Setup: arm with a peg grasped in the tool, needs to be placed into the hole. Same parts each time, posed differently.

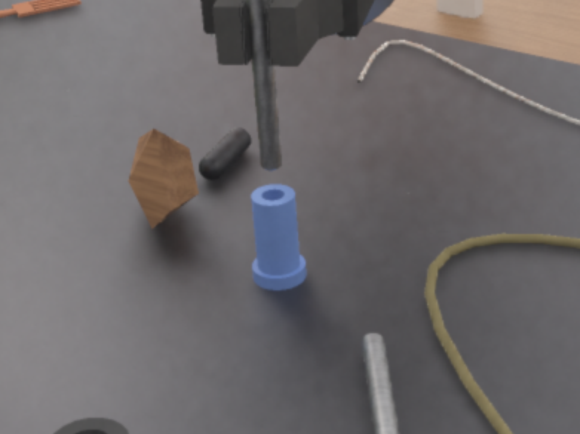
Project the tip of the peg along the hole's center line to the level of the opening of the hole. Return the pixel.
(273, 192)

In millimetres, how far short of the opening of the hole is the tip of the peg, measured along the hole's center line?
10.5 mm

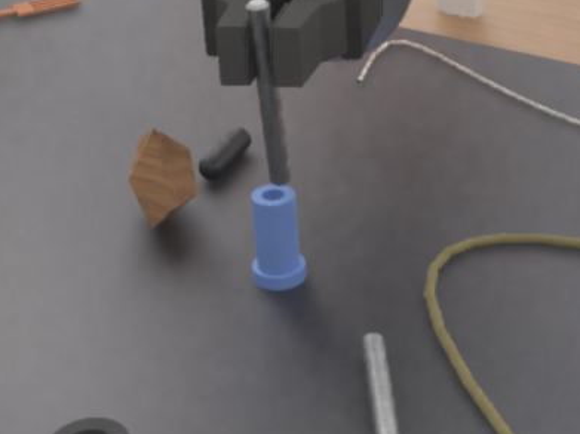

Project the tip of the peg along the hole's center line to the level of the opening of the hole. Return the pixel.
(281, 196)

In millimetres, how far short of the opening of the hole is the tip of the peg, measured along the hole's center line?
5.7 mm

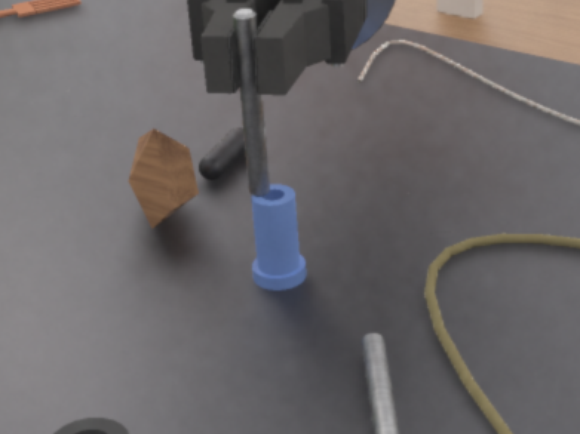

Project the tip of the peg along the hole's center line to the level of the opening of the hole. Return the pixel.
(259, 193)

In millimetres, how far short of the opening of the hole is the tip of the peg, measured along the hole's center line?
0.2 mm

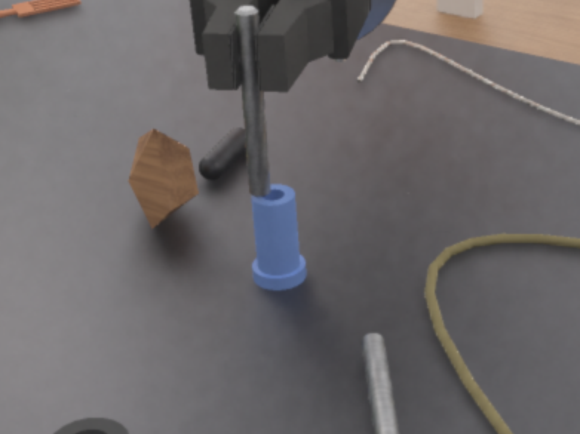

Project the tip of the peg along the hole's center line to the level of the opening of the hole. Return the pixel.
(260, 198)

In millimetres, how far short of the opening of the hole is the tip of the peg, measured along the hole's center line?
1.6 mm
